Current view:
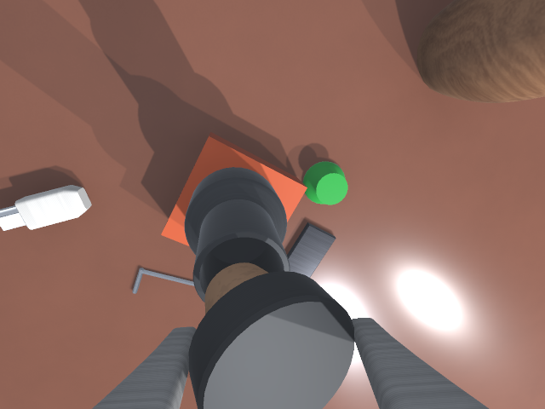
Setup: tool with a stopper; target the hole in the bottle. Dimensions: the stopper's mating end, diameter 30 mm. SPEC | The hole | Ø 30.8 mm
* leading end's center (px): (237, 292)
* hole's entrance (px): (242, 275)
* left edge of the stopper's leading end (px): (205, 303)
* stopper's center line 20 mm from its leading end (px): (260, 330)
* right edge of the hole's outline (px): (284, 270)
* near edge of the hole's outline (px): (239, 237)
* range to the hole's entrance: 11.2 cm
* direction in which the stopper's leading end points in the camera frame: [-0.42, -0.29, 0.86]
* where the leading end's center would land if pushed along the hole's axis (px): (237, 282)
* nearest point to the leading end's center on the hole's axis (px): (244, 286)
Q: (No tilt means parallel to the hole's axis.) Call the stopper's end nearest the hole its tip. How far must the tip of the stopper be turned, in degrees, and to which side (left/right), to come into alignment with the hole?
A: 16 degrees, right
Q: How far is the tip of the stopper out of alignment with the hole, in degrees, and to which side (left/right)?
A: 16 degrees, left
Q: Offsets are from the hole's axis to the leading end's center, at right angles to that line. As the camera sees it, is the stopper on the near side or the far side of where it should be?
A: the far side
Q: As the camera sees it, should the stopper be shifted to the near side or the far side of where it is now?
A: the near side
